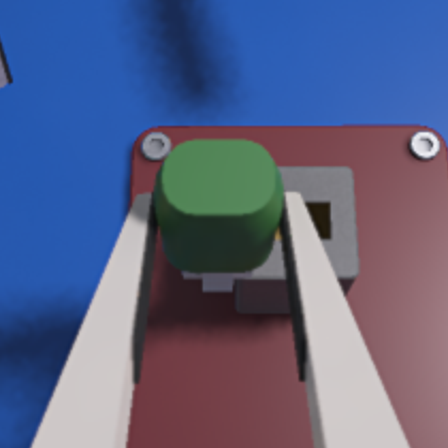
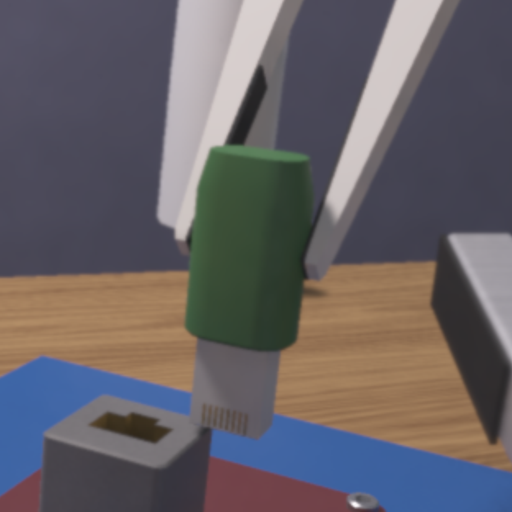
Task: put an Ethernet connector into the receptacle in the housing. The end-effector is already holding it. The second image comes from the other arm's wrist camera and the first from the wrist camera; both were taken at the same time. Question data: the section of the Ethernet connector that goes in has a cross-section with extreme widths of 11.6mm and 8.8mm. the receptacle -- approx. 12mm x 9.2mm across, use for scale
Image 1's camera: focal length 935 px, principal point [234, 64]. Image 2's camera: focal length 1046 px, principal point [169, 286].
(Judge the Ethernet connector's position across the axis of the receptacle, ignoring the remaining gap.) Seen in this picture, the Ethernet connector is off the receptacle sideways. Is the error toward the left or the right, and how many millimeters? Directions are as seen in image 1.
Toward the left, 12.8 mm
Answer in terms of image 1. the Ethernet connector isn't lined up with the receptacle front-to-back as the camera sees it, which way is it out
forward, toward the camera
